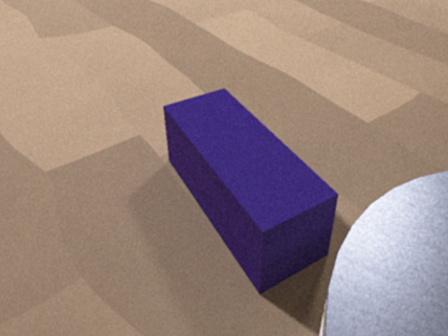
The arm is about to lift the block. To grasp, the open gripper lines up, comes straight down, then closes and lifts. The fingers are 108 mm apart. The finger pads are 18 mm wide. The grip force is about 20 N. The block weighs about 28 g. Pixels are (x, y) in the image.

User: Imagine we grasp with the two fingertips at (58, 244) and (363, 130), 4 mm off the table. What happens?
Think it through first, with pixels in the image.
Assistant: Way in: clear.
The fingers overlap it by 19 mm from their tips.
Width at the pads: 22 mm
Once gripped, the pads press on it head-on.
Weight: about 28 g
Center of mass: (239, 174), 6 mm horizontally from the middle of where it's gripped
The pads can hold that.
Answer: It's held firmly, and lifts cleanly.
